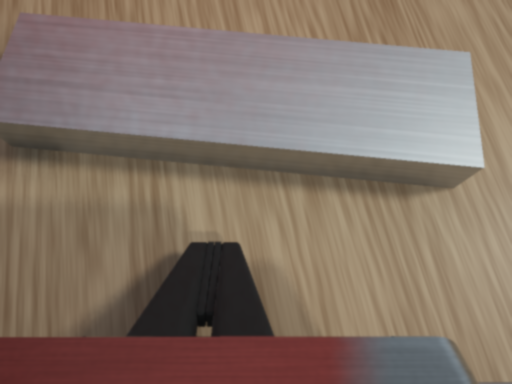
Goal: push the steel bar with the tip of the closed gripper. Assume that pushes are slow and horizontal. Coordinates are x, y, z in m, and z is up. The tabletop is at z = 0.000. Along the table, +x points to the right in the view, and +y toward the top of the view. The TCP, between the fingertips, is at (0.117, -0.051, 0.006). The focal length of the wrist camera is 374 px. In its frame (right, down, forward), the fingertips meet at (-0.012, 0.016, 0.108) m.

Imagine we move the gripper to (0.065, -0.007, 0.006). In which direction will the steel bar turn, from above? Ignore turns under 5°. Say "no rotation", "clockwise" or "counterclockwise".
clockwise

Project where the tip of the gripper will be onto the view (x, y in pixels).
(62, 112)

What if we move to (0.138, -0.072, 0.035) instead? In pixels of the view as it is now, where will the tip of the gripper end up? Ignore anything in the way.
(304, 322)

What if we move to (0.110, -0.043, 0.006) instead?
(195, 218)

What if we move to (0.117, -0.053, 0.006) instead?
(214, 254)
